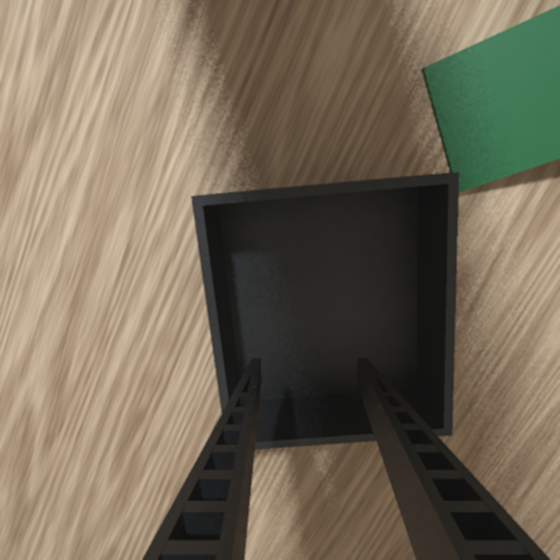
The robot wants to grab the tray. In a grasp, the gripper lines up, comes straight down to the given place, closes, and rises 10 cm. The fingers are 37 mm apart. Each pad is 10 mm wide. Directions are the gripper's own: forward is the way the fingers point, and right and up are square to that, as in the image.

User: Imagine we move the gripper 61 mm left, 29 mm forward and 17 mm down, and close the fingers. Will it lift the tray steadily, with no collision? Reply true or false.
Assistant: false

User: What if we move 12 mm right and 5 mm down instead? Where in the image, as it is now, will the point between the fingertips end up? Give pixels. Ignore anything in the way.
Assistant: (339, 381)

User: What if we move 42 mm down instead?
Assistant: (307, 464)

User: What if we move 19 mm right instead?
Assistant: (358, 370)

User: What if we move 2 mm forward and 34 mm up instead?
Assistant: (309, 283)

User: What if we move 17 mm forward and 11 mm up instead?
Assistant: (306, 327)

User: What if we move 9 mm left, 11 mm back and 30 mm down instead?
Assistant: (286, 457)

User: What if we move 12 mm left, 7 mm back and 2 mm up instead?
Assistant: (278, 374)
